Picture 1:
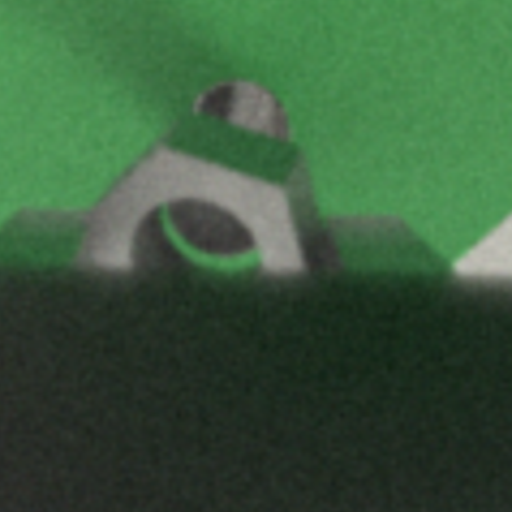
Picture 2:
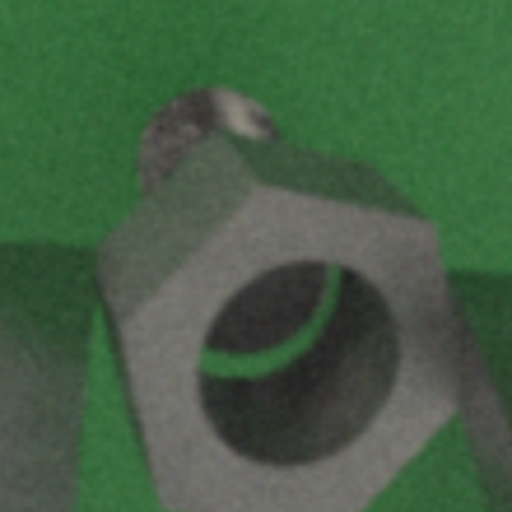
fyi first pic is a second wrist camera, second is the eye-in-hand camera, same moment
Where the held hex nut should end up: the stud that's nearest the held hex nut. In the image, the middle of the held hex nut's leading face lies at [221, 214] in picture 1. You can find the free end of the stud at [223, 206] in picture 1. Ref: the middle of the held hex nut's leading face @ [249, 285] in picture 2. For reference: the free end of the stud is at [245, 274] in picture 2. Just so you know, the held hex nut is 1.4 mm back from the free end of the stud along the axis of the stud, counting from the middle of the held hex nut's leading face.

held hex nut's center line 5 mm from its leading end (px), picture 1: [206, 240]
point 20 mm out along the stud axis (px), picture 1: [199, 327]
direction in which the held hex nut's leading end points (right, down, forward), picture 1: [0.25, -0.41, 0.88]
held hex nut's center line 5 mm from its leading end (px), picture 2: [277, 329]
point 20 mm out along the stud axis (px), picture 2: [313, 494]
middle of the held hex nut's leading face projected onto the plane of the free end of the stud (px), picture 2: [245, 273]
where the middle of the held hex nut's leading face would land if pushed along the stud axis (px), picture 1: [223, 206]
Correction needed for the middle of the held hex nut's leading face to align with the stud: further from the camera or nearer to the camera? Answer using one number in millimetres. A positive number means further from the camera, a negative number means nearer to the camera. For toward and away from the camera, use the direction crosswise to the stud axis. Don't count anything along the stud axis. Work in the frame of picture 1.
0.0
